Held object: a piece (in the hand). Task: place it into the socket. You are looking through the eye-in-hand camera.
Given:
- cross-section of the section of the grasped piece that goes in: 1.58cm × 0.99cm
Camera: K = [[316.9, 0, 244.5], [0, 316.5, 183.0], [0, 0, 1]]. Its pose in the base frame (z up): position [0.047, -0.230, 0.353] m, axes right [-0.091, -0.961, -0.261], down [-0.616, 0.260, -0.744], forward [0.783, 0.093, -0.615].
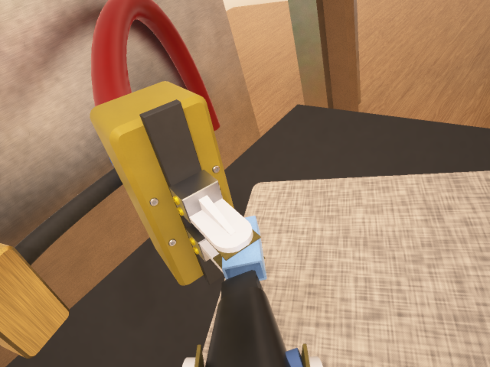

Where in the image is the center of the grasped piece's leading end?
(242, 281)
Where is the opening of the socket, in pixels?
(244, 273)
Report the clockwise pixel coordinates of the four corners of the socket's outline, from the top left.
(224, 269), (259, 262), (264, 278), (230, 284)
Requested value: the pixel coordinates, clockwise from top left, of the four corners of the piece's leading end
(226, 279), (251, 269), (257, 283), (232, 293)
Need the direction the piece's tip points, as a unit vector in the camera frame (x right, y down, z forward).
[-0.05, -0.25, 0.97]
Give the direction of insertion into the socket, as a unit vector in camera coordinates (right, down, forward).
[-0.06, -0.52, 0.85]
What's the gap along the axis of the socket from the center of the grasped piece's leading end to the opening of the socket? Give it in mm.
5.2 mm
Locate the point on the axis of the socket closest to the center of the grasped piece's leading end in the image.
(245, 282)
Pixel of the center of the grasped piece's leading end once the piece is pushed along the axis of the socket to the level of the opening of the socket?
(241, 272)
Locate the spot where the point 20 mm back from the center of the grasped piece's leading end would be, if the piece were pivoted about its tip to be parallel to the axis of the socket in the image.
(244, 320)
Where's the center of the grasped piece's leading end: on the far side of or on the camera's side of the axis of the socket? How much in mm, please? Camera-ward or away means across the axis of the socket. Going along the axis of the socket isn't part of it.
0.8 mm to the camera's side
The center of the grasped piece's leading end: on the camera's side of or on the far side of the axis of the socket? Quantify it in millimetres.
0.8 mm to the camera's side
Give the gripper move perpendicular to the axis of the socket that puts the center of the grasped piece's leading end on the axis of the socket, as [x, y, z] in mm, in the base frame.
[-0.1, -1.3, -1.1]
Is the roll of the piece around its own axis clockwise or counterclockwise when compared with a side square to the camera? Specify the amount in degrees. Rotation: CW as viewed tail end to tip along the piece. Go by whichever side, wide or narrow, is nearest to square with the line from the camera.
18° counterclockwise
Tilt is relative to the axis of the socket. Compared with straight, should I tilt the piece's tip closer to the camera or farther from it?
Closer to the camera.
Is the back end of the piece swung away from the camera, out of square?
No
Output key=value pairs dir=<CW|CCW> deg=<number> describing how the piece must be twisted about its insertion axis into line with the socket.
dir=CW deg=7
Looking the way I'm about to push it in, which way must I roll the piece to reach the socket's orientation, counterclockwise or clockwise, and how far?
Clockwise, 7°.
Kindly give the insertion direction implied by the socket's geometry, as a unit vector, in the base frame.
[0.99, 0.00, -0.12]
